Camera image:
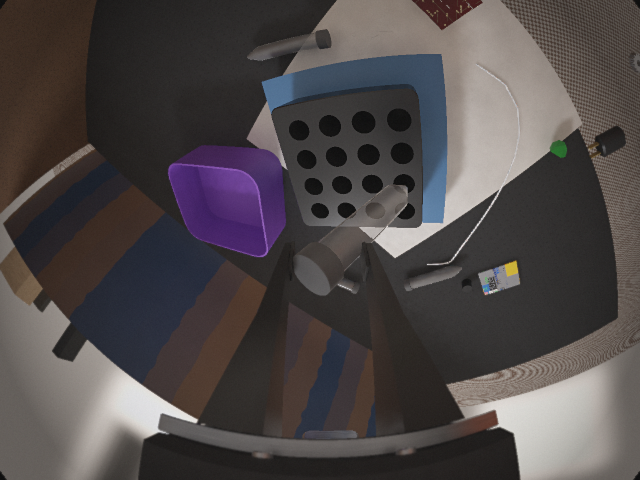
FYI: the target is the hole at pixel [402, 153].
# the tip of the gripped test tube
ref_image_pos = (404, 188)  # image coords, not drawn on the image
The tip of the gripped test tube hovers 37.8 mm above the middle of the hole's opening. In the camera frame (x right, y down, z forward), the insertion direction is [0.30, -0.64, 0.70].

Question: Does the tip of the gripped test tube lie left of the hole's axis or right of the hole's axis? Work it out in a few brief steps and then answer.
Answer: Tip at (404, 188), hole at (402, 153)
Gap along the axis ≈ 37.8 mm
Pushed straight in, it lands at (405, 166)
Its miss has a component of 3.5 px right
Scale that way ≈ 1.21 px/mm
Offset = 3.5 / 1.21 = 2.9 mm
So: right

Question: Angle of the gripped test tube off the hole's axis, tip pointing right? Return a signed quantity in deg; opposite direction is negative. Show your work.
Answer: Tip at (404, 188)
50 mm back along its center line: (368, 222)
If it were straight, that would be at (401, 233)
The difference has a component of 34.0 px left
At about 1.83 px/mm, that's 34.0 / 1.83 = 18.6 mm
Its rear end leans asin(18.6 / 50) = 22° that way, so its tip points right
So: 22

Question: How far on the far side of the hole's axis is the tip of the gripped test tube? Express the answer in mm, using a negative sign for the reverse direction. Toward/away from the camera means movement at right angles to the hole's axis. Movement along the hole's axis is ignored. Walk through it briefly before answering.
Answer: Tip at (404, 188), hole at (402, 153)
Gap along the axis ≈ 37.8 mm
Pushed straight in, it lands at (405, 166)
Its miss has a component of 13.1 px away from the camera
Scale that way ≈ 1.12 px/mm
Offset = 13.1 / 1.12 = 11.7 mm
So: 11.7

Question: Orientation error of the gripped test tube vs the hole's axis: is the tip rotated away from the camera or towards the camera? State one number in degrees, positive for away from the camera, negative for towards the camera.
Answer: 3

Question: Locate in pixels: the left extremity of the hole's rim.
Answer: (390, 152)

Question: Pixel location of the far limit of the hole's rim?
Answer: (401, 164)

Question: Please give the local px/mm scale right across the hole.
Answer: 1.2

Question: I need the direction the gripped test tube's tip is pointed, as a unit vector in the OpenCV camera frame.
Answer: [0.64, -0.52, 0.57]

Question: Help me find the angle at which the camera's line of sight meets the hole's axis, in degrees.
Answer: 20

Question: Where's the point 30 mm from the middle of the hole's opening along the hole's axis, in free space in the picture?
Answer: (401, 168)

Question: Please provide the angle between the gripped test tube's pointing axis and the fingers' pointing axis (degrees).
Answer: 39

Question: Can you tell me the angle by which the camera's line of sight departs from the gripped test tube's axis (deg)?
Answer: 33

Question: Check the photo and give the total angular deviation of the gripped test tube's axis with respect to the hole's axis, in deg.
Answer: 22
